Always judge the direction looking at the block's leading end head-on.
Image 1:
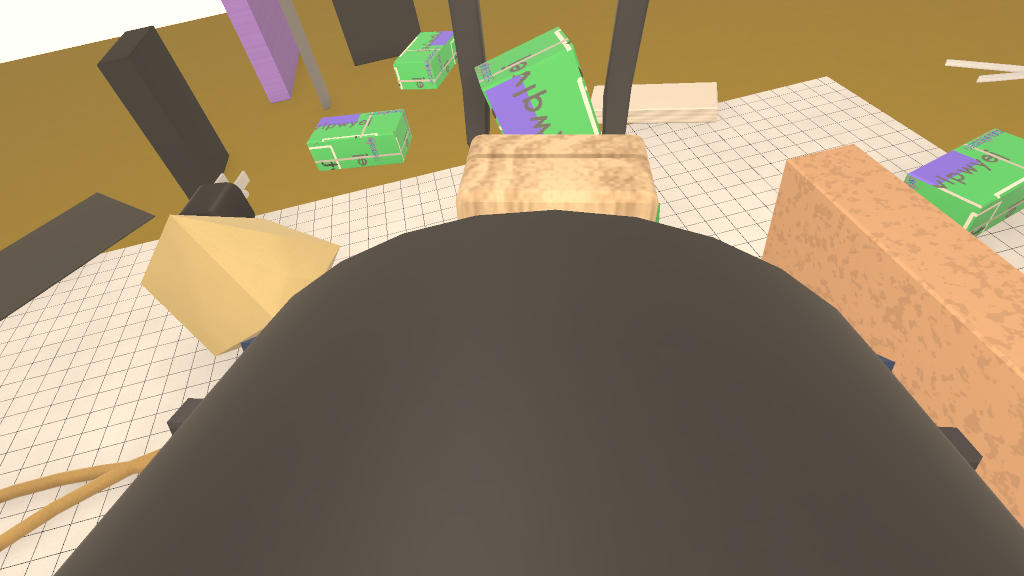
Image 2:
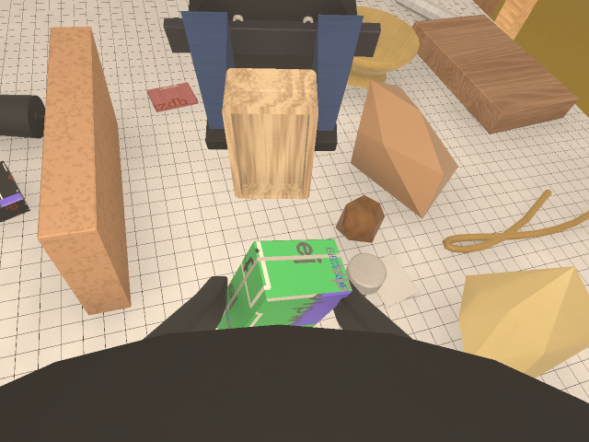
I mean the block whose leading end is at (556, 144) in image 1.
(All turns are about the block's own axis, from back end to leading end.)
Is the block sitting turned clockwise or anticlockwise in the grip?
Anticlockwise
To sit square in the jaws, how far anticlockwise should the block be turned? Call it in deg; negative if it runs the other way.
-20
